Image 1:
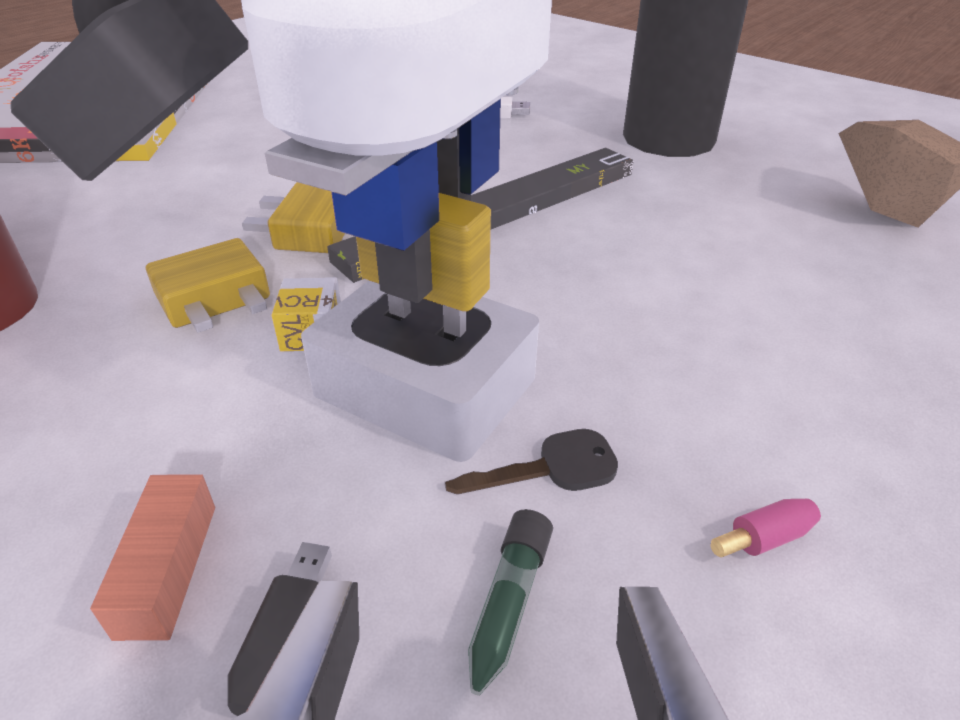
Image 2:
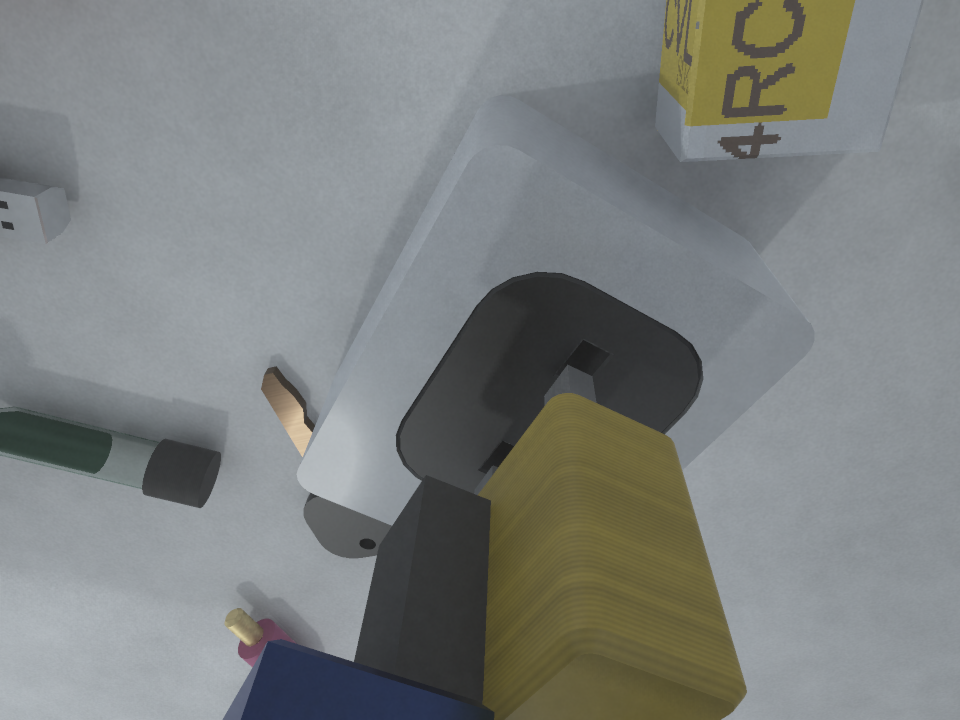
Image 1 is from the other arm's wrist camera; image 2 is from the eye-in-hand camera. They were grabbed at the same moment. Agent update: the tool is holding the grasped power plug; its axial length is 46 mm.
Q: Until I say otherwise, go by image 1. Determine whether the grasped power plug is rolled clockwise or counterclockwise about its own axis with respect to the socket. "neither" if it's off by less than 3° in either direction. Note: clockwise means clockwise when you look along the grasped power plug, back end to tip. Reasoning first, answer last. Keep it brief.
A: Across its tip, its midline runs from [392, 311] to [463, 335]
Matched to the socket, that would run from [393, 310] to [462, 336]
So it's rolled about 2° counterclockwise
Answer: neither

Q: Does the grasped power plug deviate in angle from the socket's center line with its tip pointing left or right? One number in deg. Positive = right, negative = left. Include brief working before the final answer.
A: Tip at [427, 322]
10 mm back along its center line: [425, 298]
If it were straight, that would be at [425, 298]
The difference has a component of 0.1 px left
At about 3.01 px/mm, that's 0.1 / 3.01 = 0.0 mm
Its back end leans asin(0.0 / 10) = 0° that way
Answer: 0

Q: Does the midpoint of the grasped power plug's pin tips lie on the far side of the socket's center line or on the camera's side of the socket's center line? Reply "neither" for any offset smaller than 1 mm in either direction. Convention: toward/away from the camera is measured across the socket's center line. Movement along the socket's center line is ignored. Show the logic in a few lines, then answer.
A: Image 1: tip at [427, 322], socket at [421, 323]
Image 2: tip at [529, 435], socket at [541, 416]
Let g be the gap along the axis, d the offset away from image 1's camera, and s the offset to the right in image 1
s ≈ 2.0 mm
In image 1 it looks 0.2 mm out along the axis: 0.8 g + 0.6 d = 0.2
In image 2 it looks -2.0 mm across the axis (right is positive): 1.0 d + 0.02 s = -2.0
Solving: g = 1.8 mm, d = -2.0 mm
Answer: Camera's side
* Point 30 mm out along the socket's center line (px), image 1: [416, 248]
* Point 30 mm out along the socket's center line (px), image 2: [550, 590]
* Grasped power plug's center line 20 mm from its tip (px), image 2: [530, 542]
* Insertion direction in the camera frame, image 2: [0.05, -0.56, 0.82]
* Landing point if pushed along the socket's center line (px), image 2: [528, 427]
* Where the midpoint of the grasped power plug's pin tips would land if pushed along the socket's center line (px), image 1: [427, 326]

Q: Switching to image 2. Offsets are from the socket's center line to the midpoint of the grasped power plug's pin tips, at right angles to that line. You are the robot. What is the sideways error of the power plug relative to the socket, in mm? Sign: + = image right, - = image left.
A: -1.9 mm

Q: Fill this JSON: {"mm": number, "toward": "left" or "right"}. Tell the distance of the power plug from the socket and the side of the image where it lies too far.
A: {"mm": 1.9, "toward": "left"}
